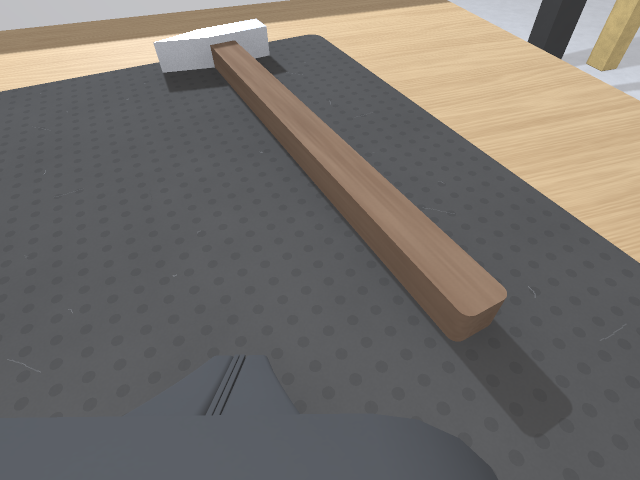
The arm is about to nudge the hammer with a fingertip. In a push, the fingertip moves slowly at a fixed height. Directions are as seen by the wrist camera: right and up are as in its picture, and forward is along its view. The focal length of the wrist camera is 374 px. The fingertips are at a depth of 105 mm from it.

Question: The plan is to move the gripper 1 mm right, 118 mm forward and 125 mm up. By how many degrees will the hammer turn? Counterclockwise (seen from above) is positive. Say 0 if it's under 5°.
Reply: 18

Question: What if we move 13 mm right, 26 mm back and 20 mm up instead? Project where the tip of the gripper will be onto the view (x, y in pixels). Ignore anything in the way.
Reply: (277, 304)

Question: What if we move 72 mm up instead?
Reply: (240, 106)
